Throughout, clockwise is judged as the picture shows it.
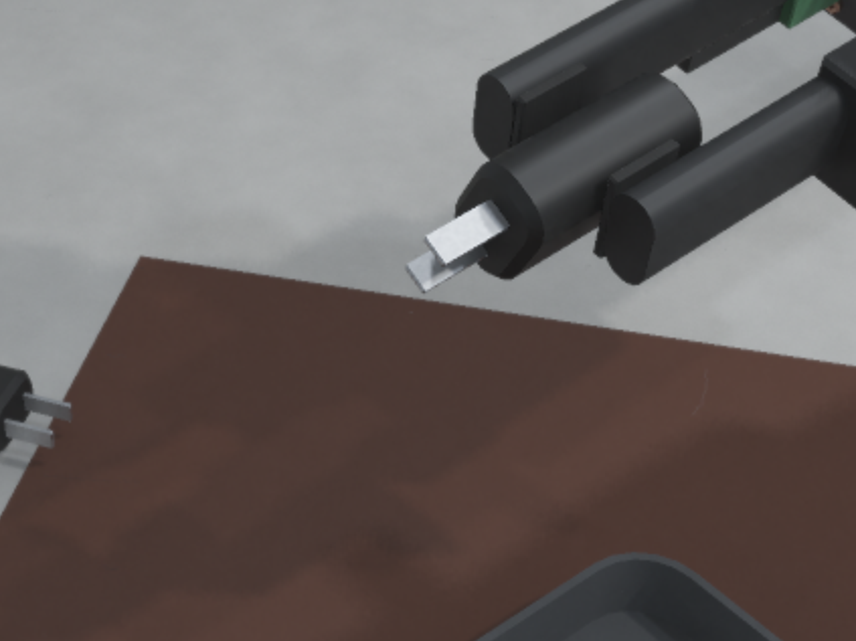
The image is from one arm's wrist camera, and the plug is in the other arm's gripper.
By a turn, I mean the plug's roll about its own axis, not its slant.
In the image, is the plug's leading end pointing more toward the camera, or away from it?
Toward
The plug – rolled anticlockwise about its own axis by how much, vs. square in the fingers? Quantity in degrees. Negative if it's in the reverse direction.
-20
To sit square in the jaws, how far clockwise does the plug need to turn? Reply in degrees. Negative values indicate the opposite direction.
-20
